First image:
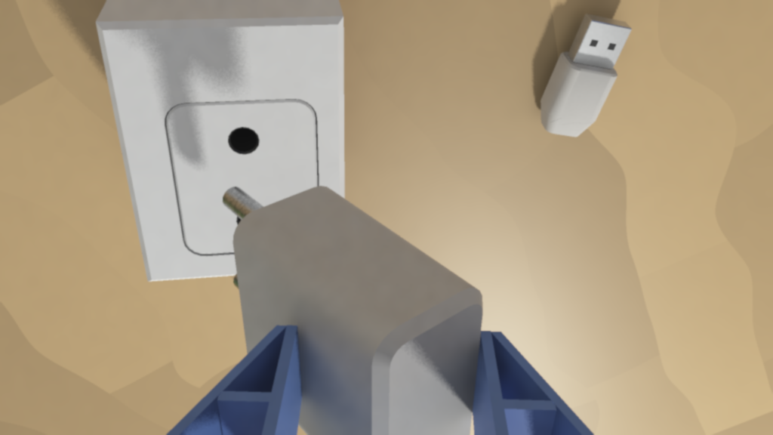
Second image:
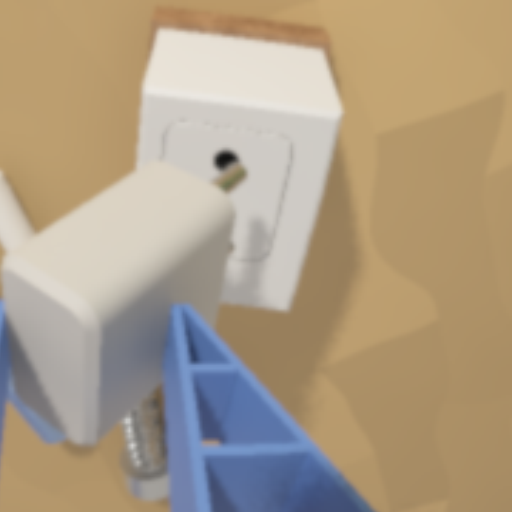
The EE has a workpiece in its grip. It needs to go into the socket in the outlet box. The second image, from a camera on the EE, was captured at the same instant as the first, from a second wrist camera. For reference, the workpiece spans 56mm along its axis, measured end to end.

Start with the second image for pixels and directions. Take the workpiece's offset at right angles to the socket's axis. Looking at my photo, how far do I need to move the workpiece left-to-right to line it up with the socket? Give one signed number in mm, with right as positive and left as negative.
-3.0 mm

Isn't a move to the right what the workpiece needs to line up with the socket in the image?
No

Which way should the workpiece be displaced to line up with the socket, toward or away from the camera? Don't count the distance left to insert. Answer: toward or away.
away

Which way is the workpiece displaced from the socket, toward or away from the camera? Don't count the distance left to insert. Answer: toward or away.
toward

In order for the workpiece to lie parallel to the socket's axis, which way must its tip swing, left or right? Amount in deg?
31° left

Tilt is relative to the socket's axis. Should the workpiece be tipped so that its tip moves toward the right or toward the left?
Its tip should move toward the left.

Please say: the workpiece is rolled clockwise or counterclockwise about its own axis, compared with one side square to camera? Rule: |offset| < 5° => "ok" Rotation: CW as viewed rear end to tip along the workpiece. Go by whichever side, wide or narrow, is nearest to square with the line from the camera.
counterclockwise
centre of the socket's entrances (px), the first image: (247,182)
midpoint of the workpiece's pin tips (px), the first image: (236,238)
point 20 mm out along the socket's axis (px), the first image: (246,239)
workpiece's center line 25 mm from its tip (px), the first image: (310,302)
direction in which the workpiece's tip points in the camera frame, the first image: [-0.64, -0.43, 0.64]
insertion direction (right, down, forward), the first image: [-0.15, -0.56, 0.82]
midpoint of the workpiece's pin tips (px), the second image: (233,209)
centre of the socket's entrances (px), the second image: (220,196)
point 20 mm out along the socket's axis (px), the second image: (217,250)
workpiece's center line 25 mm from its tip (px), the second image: (162,268)
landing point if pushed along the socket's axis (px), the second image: (233,178)
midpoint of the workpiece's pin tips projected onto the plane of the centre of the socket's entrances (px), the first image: (238,204)

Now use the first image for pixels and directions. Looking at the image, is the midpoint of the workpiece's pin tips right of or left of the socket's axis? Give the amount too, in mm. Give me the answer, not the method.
1.8 mm left

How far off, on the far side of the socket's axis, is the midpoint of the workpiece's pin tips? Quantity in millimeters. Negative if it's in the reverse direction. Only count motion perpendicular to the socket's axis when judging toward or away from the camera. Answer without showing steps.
5.4

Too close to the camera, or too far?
Too far.

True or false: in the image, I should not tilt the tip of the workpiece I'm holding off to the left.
True
